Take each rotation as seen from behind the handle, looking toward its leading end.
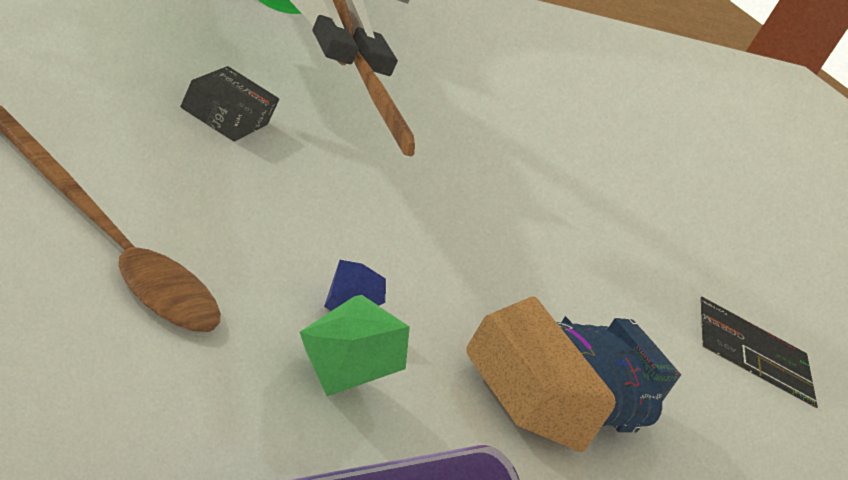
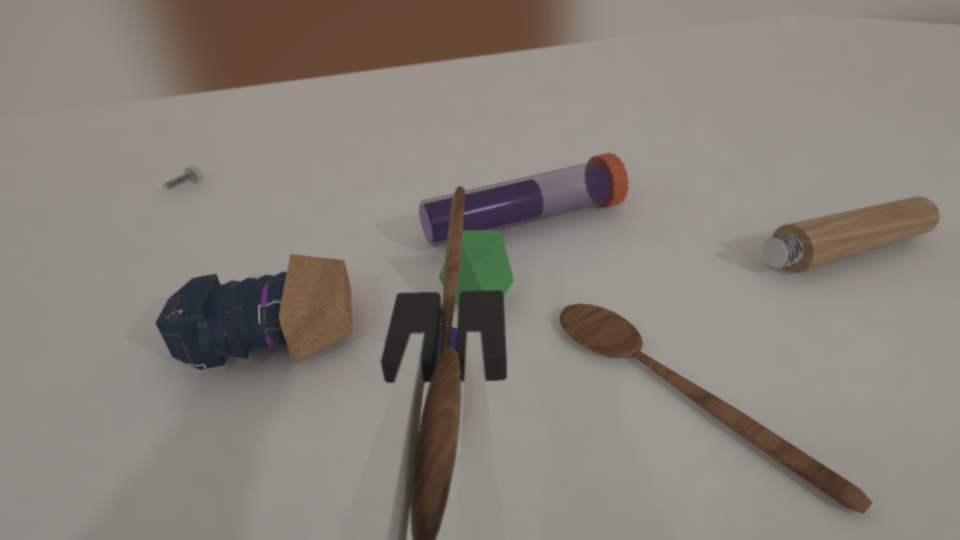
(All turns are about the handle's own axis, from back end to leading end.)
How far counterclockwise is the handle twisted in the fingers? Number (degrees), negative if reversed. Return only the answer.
-20

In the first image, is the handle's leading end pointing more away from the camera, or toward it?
toward
